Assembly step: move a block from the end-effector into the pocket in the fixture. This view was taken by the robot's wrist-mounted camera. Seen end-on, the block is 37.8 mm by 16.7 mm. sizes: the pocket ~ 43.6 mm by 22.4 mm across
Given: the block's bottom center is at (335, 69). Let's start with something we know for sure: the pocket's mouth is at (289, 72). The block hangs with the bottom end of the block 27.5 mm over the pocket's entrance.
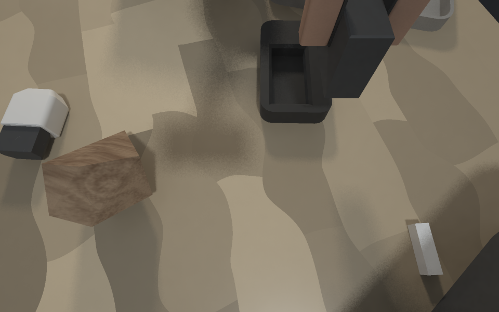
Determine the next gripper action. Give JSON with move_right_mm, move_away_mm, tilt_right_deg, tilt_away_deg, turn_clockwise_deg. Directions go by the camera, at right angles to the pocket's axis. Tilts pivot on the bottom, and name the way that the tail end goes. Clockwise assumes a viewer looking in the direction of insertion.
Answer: {"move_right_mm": -24.2, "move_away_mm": 12.6, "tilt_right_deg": 1, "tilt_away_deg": -3, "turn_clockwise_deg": 1}
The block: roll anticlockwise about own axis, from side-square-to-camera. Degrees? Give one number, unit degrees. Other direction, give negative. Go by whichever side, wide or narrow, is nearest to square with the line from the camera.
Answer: 24.4
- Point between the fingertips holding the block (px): (347, 39)
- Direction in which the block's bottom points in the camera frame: [0.00, 0.42, 0.91]
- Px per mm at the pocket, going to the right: 1.6
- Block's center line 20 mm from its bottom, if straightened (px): (349, 38)
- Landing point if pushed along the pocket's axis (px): (322, 99)
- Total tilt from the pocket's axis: 3.2 degrees
